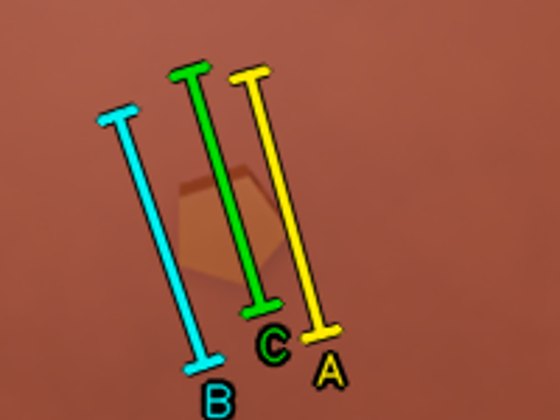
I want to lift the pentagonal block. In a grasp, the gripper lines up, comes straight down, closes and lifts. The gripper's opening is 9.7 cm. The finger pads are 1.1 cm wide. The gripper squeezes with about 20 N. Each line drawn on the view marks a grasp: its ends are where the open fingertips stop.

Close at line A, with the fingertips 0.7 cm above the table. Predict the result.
It slips out as the fingers close.
